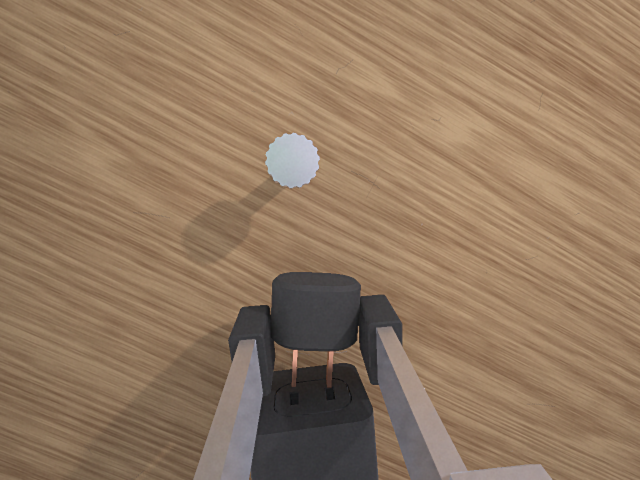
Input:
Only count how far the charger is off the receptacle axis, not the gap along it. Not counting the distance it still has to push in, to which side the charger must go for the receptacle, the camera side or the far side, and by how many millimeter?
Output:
To the camera side, 4.7 mm.

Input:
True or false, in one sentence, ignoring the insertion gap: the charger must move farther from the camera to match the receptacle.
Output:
False, it must not move farther from the camera.

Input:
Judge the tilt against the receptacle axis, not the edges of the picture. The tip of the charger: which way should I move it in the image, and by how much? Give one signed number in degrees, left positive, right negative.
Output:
-8°

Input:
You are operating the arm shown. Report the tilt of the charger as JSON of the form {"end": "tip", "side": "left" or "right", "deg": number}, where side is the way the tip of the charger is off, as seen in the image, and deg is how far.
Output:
{"end": "tip", "side": "left", "deg": 8}

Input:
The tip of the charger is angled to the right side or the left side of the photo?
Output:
It is angled to the left side.

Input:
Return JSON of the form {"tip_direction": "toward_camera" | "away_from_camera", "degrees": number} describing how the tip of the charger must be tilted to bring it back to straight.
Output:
{"tip_direction": "toward_camera", "degrees": 2}
